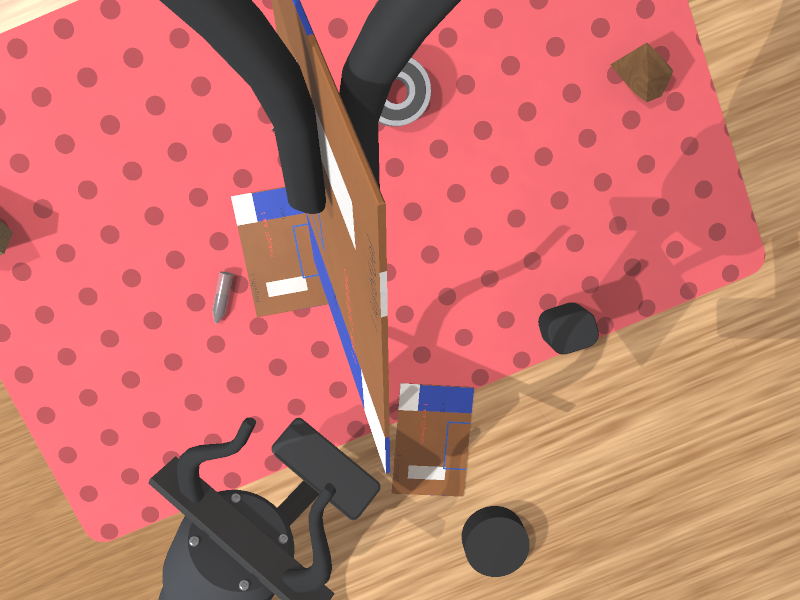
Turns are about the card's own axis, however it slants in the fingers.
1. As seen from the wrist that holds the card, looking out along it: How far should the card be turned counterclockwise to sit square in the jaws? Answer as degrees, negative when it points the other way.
-19
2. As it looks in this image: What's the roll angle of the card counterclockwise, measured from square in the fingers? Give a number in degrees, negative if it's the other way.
19
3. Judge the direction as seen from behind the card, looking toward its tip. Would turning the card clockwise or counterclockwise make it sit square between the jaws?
Clockwise
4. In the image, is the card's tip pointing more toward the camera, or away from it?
Away
